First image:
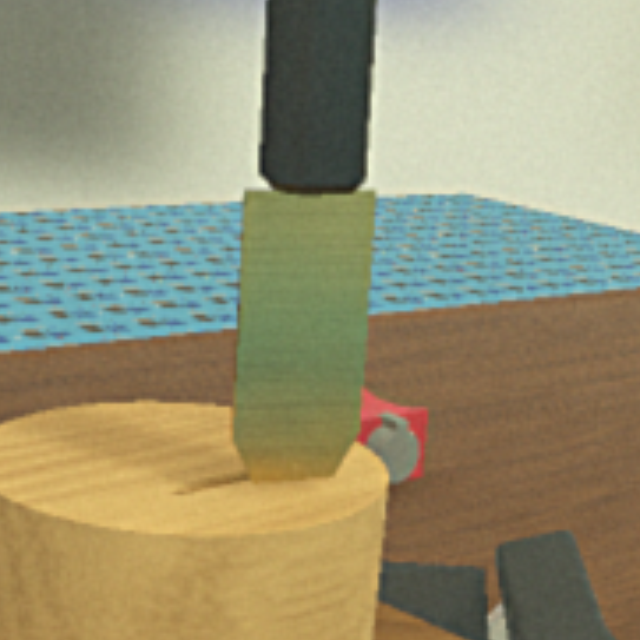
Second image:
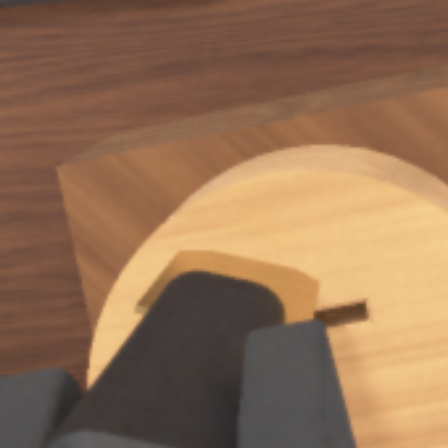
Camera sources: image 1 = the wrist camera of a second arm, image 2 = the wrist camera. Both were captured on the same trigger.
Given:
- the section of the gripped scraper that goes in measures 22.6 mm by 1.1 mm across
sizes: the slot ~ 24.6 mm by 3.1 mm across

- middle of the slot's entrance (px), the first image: (228, 478)
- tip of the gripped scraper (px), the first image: (293, 480)
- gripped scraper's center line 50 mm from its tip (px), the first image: (311, 188)
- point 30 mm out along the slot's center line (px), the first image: (239, 310)
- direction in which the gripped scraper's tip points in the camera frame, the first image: [-0.05, 0.97, 0.26]
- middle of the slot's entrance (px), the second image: (293, 326)
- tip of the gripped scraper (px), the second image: (253, 260)
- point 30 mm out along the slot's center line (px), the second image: (274, 376)
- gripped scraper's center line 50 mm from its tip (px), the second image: (220, 328)
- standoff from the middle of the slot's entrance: 2.6 mm
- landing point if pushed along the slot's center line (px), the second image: (254, 257)
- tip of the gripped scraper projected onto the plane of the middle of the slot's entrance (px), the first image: (292, 494)
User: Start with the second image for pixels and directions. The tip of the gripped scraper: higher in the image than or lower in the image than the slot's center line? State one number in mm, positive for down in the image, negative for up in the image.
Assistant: -11.1
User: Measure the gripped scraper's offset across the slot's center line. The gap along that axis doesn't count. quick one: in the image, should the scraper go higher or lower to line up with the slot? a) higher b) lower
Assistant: b
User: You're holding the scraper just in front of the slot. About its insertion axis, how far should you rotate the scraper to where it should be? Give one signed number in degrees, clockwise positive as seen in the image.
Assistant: -24°
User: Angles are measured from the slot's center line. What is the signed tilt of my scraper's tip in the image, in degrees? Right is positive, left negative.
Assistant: -2°
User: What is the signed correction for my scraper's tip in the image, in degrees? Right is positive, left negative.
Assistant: 2°
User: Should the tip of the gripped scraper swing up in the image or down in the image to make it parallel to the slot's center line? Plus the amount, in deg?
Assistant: up, 1°
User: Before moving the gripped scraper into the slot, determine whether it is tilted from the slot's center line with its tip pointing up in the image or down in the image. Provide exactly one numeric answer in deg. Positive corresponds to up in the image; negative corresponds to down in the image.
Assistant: -1
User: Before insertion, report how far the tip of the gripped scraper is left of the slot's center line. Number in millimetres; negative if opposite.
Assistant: 6.3
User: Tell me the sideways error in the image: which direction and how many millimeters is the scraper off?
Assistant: Left, 6.3 mm
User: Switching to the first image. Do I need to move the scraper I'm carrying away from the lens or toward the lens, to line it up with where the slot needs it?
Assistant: I need to move it away from the lens.
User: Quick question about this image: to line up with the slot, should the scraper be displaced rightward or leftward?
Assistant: It should be displaced leftward.
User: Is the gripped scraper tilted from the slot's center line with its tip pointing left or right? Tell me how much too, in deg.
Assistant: right, 1°
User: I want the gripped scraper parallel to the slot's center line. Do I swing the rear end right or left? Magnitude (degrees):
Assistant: right, 1°
